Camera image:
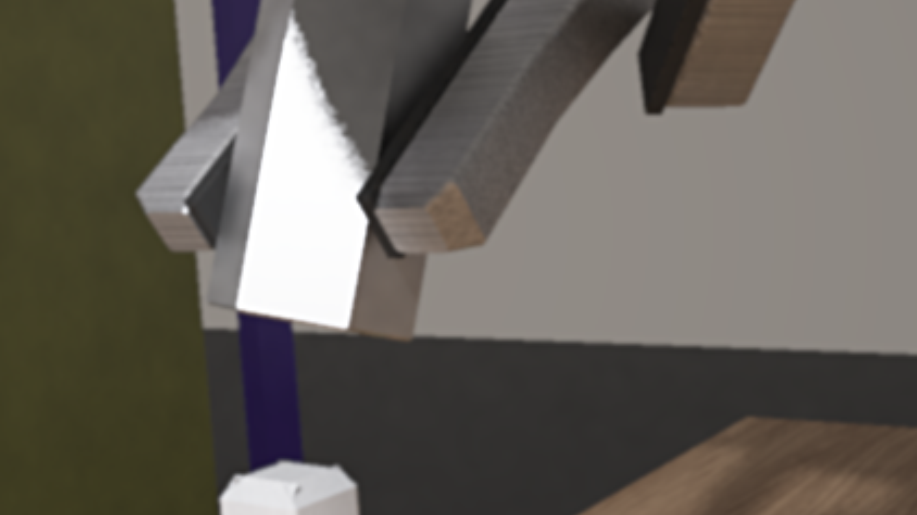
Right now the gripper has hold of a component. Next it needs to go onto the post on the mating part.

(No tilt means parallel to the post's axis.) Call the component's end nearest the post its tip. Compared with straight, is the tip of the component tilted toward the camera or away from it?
The tip is tilted 8° toward the camera.

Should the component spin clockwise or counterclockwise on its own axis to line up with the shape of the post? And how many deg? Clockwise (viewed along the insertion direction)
clockwise, 1°

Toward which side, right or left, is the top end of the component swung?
right
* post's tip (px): (287, 472)
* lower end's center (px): (307, 322)
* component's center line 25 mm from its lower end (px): (355, 58)
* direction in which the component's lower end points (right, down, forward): [-0.18, 0.98, -0.05]
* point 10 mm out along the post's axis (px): (278, 367)
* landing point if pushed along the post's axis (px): (319, 472)
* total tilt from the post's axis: 17°
